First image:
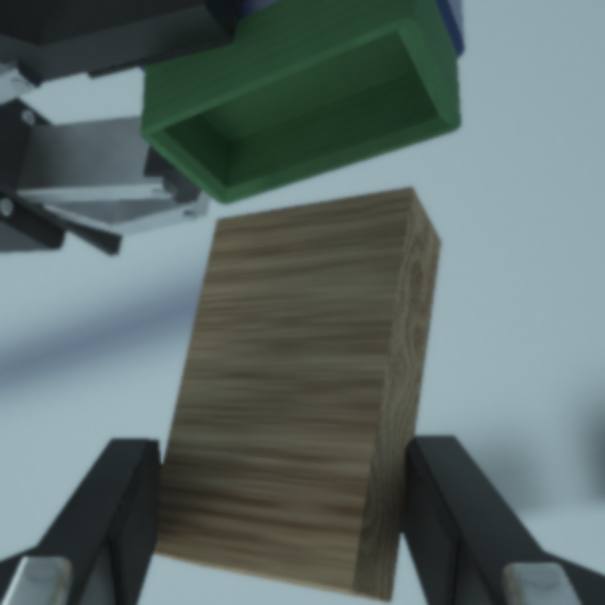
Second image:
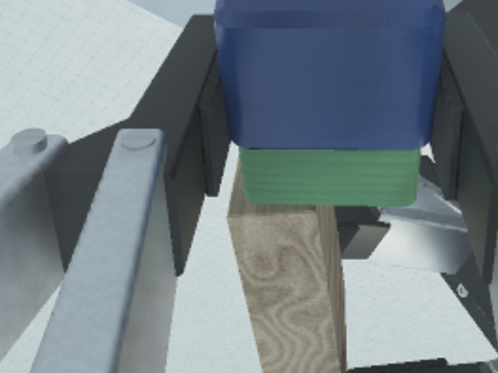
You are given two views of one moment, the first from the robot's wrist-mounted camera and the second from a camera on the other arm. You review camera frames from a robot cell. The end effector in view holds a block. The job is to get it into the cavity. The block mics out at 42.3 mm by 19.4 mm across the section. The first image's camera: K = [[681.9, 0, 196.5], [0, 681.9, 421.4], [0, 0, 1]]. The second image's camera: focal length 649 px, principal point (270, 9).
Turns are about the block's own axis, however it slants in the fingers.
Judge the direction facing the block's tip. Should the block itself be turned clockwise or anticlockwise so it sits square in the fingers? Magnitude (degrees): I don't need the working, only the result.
27.2 deg anticlockwise
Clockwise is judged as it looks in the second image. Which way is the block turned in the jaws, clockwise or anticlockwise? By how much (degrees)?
27.2 deg clockwise
